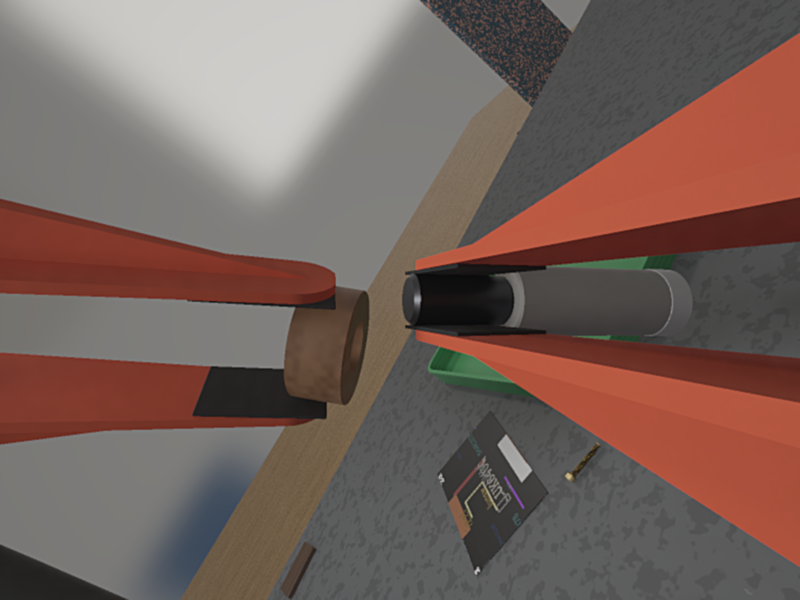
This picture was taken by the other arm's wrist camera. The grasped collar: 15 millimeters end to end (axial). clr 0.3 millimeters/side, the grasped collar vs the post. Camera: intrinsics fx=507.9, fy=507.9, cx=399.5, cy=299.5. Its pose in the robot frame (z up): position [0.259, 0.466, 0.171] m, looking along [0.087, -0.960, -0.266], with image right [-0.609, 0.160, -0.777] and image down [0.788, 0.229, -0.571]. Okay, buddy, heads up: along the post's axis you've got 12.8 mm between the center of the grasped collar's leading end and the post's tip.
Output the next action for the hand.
Tilt the grasped collar's tail end 9 degrees toward the bottom of the picture and 22 degrees to the near side, pivoting on its leading end. Move the grasped collar 13 mm toward the top of the picture and 6 mm to the near side. Then push it straight on.

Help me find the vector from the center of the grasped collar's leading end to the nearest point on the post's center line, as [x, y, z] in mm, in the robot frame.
[-12.2, 2.5, 7.8]

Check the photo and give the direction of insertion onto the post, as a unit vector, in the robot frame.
[-0.55, -0.11, -0.83]

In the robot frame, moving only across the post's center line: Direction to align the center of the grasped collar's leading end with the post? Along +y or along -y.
+y

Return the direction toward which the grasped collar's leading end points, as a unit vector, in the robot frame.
[-0.48, 0.29, -0.82]

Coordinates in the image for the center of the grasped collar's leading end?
(356, 347)

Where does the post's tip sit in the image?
(408, 299)

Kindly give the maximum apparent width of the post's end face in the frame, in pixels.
43

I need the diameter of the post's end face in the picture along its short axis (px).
13

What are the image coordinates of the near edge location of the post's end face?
(414, 298)

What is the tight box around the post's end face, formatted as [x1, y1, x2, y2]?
[402, 277, 414, 321]

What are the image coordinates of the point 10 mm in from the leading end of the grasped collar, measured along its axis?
(321, 341)

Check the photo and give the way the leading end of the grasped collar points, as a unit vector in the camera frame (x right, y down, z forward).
[0.98, 0.16, -0.10]

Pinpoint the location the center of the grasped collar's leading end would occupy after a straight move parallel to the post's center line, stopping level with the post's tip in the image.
(401, 347)
